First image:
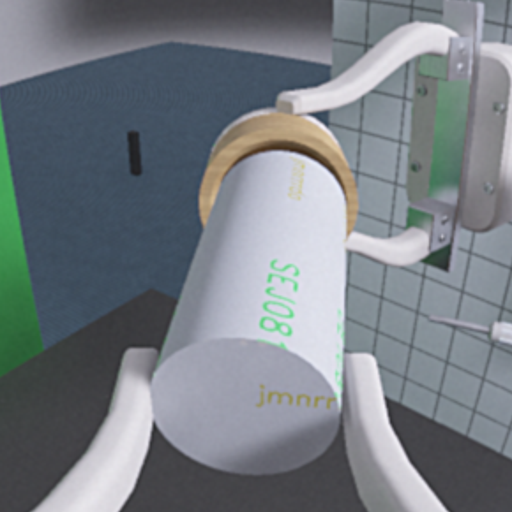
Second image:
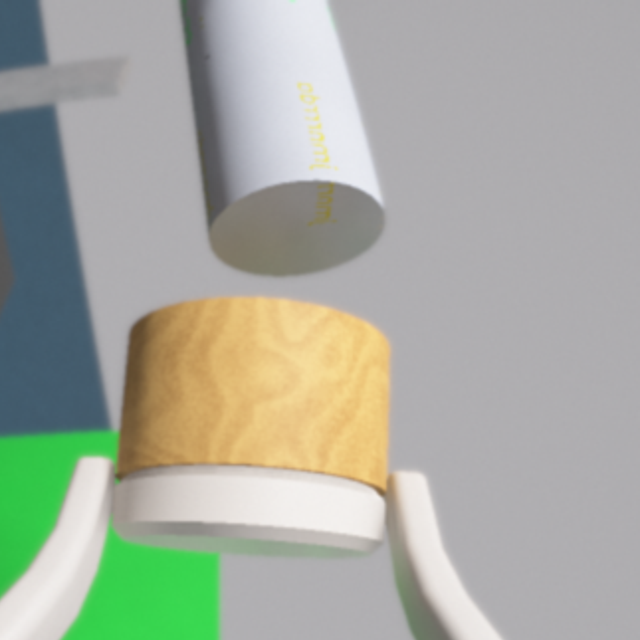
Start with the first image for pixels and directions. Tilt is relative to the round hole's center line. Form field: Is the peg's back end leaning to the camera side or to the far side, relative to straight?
The back end leans 9° to the far side.
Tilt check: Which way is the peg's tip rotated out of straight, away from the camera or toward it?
The tip is rotated 9° toward the camera.
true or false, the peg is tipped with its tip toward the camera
true
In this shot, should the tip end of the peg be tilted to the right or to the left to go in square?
It should be tilted to the left.
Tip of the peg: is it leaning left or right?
Right.
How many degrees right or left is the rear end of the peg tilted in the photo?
7° left.
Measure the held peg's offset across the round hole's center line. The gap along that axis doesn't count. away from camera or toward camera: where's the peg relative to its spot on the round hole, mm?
toward camera, 5.6 mm
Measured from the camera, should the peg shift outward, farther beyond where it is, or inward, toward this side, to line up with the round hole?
Outward
